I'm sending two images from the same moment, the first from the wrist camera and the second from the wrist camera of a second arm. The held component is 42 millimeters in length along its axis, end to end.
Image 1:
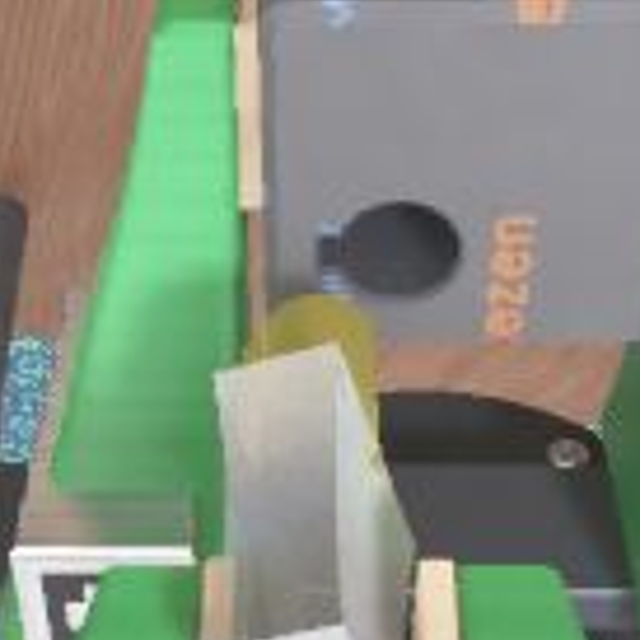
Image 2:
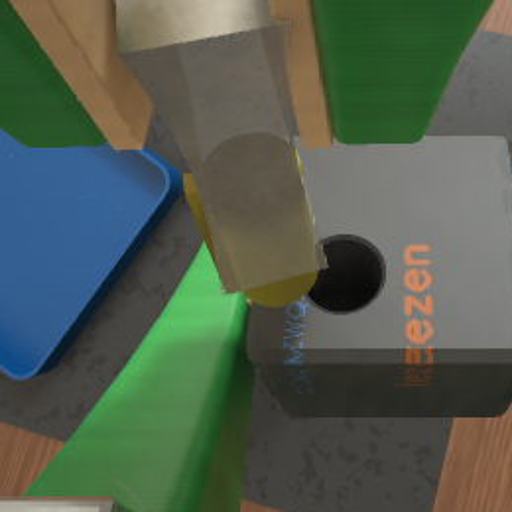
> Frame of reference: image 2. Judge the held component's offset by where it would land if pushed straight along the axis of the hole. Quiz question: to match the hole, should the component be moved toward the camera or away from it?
Away from it
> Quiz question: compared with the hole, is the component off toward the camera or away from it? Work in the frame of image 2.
Toward it
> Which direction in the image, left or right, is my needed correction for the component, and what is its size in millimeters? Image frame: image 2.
Right, 7.3 mm
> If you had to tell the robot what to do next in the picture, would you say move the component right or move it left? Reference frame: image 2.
I'd say move it right.
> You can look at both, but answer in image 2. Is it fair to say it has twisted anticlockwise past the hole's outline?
Yes
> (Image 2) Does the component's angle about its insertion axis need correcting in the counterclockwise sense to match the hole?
No.
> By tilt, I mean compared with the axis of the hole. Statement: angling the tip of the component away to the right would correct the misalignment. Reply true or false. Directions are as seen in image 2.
true
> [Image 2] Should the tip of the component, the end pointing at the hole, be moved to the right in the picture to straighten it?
Yes
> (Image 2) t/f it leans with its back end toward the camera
false
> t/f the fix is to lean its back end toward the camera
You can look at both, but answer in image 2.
true
